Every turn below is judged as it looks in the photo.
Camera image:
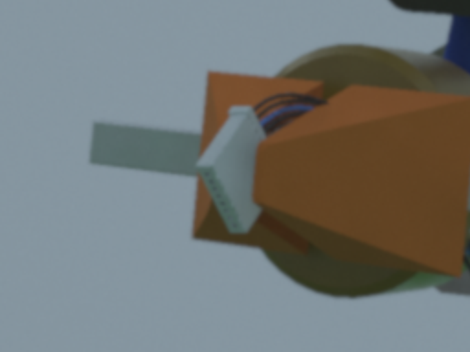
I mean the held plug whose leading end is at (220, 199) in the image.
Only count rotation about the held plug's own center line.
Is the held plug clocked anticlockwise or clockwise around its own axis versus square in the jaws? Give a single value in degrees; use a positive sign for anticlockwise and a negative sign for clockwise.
9

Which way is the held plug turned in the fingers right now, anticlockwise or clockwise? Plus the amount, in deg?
Anticlockwise, 9 degrees
